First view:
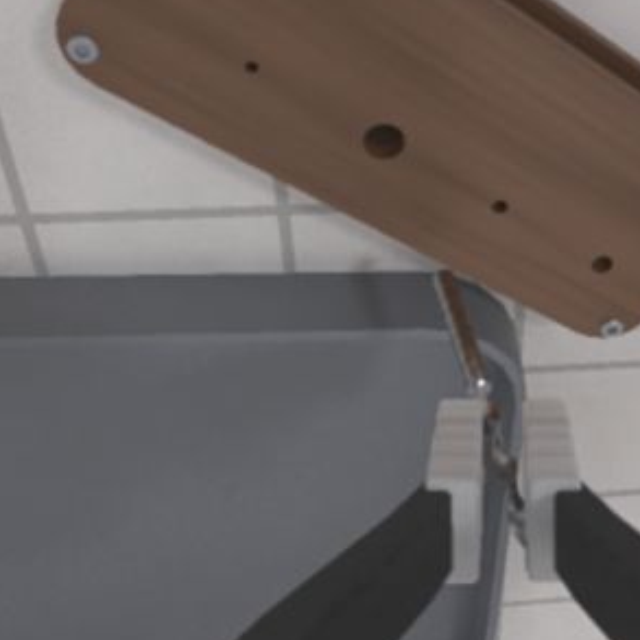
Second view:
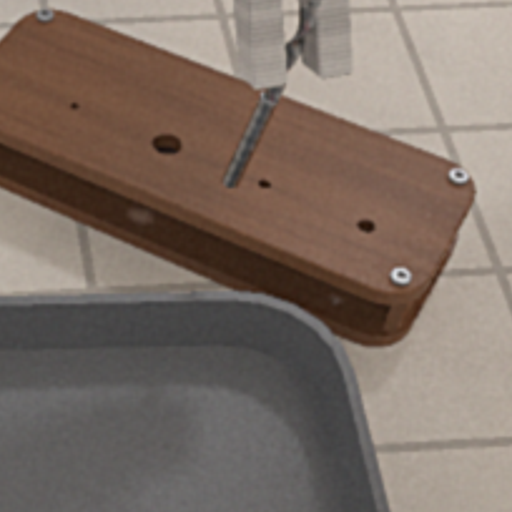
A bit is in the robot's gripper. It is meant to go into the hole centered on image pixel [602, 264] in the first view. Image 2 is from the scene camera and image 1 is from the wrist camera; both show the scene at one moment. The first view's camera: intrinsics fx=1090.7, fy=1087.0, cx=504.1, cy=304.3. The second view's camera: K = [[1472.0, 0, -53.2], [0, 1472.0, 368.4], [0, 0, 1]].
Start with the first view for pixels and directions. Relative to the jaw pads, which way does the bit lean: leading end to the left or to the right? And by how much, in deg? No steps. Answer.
Left, 15 degrees

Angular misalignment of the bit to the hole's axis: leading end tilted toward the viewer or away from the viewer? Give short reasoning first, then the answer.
If it were straight, the bit would be seen about 41° from end-on
It's seen about 46° from end-on
Its rear end leans 46 - 41 = 5° away from the viewer, so its leading end points toward the viewer
Answer: Toward

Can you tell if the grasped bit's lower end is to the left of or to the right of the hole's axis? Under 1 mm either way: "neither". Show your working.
Leading end at (442,275), hole at (602,264)
Gap along the axis ≈ 8.9 mm
Pushed straight in, it lands at (438,243)
Its miss has a component of 155.9 px to the left
Scale that way ≈ 5.42 px/mm
Offset = 155.9 / 5.42 = 28.8 mm
Answer: Left

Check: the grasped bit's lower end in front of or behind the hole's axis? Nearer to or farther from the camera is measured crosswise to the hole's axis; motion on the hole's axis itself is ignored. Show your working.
The first view: leading end at (442,275), hole at (602,264)
The second view: leading end at (229,183), hole at (366,226)
Let g be the gap along the axis, d the offset away from the first view's camera, and s the offset to the right in the first view
s ≈ -28.8 mm
In the first view it looks -5.9 mm out along the axis: 0.67 g + 0.74 d + 0.08 s = -5.9
In the second view it looks 0.9 mm out along the axis: 0.71 g - 0.55 d + 0.44 s = 0.9
Solving: g = 9.0 mm, d = -13.0 mm
Answer: In front

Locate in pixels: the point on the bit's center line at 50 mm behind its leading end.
(519,511)

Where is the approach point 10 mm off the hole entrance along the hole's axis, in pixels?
(612,299)

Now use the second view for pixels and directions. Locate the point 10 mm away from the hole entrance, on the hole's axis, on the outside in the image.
(376,194)

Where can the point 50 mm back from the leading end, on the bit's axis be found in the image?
(310,10)

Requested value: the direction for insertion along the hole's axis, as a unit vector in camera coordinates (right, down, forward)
[0.00, 0.61, 0.79]

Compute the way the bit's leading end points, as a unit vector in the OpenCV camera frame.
[-0.15, 0.56, 0.82]

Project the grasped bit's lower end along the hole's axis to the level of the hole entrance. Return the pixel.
(223,211)

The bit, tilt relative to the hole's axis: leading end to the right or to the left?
Left

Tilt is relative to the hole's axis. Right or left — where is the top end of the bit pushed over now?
It is pushed over to the right.
